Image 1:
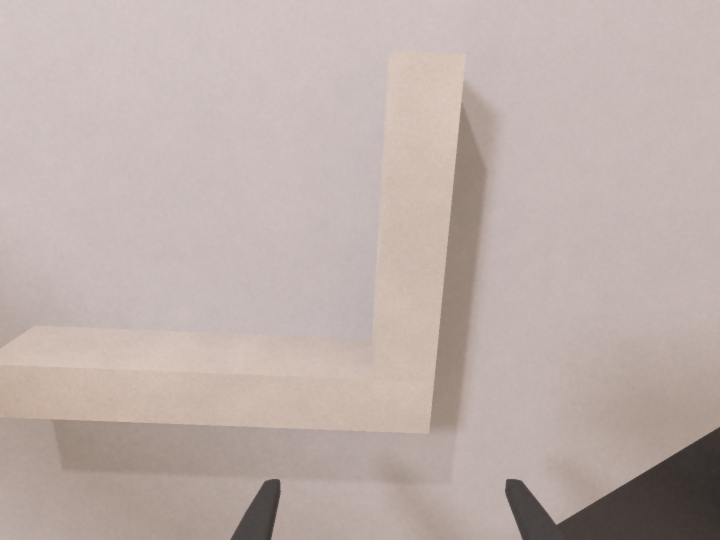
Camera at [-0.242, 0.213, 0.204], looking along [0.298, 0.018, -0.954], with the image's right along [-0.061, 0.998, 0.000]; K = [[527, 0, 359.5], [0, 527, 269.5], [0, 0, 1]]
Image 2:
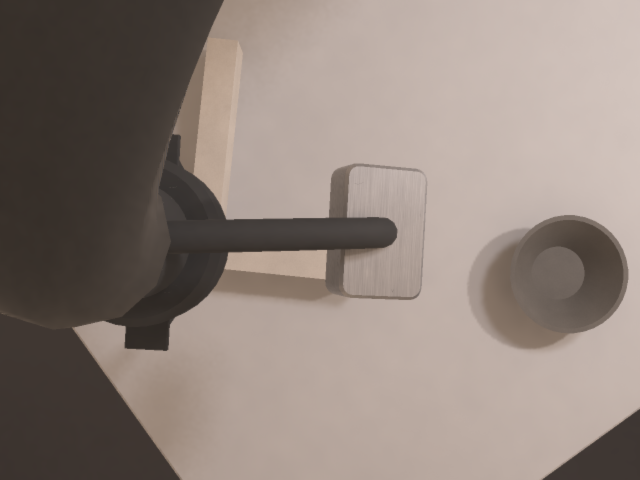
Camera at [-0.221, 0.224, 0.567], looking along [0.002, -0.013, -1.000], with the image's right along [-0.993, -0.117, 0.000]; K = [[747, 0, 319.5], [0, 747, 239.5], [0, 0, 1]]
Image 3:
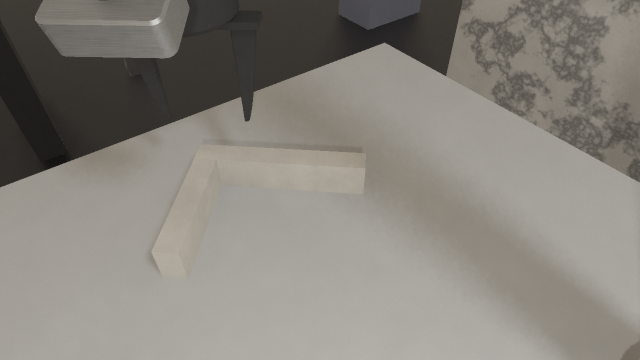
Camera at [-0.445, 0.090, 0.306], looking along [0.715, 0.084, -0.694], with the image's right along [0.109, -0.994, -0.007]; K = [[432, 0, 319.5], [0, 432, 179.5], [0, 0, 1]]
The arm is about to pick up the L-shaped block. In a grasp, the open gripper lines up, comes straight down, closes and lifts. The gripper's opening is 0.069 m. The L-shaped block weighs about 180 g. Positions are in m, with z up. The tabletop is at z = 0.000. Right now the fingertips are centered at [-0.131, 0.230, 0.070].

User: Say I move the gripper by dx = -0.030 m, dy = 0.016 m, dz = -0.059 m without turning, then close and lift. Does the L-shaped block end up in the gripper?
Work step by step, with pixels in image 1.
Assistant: Open fingertips: [342, 323] and [516, 323]
Their height above the table: 0.011 m
Way in: clear.
The fingers overlap it by 0.023 m from their tips.
Width at the pads: 0.021 m
Once gripped, the pads press on it head-on.
Weight: about 180 g
Center of mass: [292, 317], 0.041 m horizontally from the middle of where it's gripped
The pads can hold that.
Answer: Yes.

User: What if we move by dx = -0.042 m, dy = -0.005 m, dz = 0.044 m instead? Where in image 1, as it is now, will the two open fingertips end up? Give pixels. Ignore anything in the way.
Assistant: [226, 463] and [567, 463]

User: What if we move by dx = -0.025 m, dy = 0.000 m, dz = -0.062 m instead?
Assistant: [303, 329] and [474, 329]
